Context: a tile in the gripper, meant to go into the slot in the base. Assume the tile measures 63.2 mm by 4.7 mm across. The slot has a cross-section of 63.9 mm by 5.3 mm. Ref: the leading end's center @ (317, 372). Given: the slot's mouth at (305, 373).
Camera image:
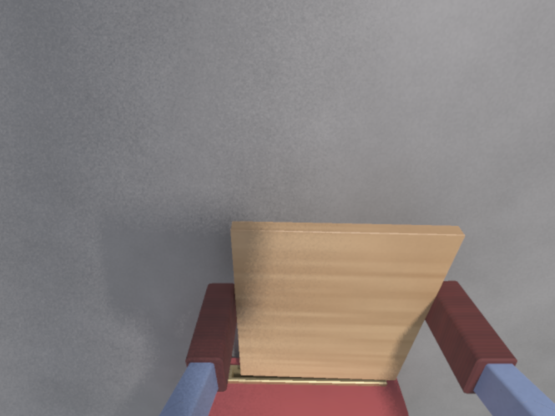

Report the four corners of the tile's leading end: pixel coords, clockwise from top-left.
(241, 365), (392, 370), (395, 380), (241, 375)
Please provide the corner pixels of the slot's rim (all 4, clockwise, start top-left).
(232, 367), (379, 369), (382, 380), (231, 377)
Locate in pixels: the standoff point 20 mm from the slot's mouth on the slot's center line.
(308, 341)
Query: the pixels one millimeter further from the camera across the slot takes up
1.9
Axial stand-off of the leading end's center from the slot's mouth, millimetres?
4 mm
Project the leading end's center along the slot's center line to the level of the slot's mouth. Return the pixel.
(316, 378)
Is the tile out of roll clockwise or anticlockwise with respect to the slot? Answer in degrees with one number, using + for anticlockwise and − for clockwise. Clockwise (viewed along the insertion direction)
0
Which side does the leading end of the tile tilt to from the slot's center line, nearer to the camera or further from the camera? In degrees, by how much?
Further, 4°
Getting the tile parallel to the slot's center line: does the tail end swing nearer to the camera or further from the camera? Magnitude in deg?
Further, 4°
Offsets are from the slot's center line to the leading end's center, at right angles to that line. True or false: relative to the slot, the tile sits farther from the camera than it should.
False
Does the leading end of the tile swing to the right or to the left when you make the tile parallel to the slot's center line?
Right
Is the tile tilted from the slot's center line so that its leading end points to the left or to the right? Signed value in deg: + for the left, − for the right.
2
